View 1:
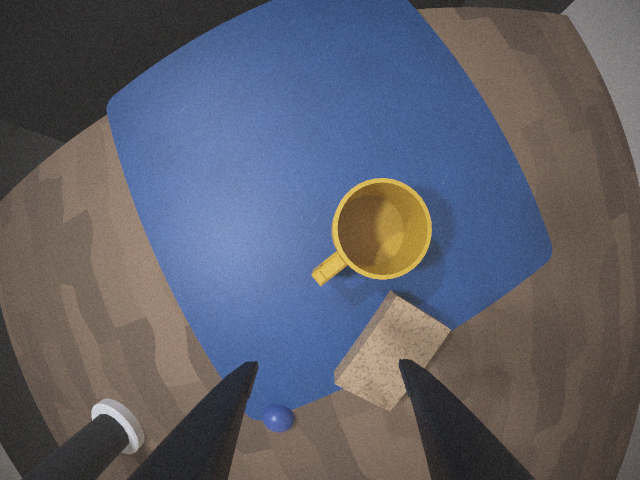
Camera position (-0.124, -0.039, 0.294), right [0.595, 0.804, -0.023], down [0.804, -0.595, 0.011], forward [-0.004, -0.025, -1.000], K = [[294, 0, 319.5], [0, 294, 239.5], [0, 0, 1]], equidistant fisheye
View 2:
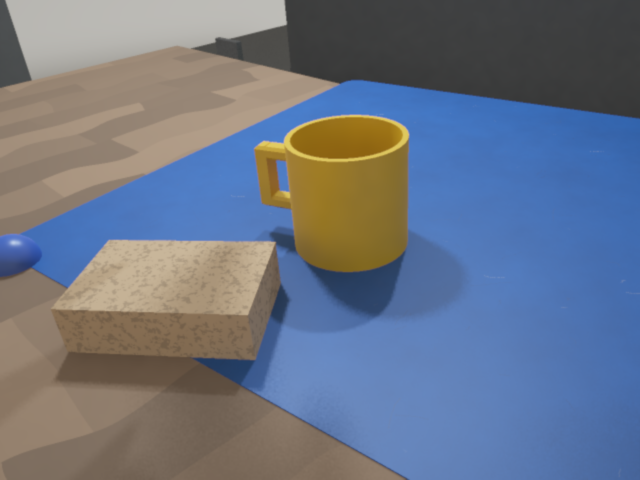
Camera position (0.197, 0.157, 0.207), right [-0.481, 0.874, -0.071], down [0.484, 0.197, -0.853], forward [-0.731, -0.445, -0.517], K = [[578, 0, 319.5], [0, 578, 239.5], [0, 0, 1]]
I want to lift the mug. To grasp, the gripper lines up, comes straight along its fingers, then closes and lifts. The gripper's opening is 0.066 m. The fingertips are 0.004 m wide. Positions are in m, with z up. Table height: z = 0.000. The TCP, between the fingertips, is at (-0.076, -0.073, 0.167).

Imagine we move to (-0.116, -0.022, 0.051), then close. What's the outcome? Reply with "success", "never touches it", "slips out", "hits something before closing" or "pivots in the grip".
success

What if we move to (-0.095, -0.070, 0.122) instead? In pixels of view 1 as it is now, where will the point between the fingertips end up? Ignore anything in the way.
(313, 306)

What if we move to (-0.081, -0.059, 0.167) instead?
(348, 340)

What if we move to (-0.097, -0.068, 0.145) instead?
(313, 312)

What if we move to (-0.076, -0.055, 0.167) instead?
(360, 344)

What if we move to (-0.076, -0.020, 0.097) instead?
(391, 276)

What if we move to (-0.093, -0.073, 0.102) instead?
(312, 304)

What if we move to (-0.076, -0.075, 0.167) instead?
(326, 367)

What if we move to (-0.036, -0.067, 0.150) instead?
(379, 396)
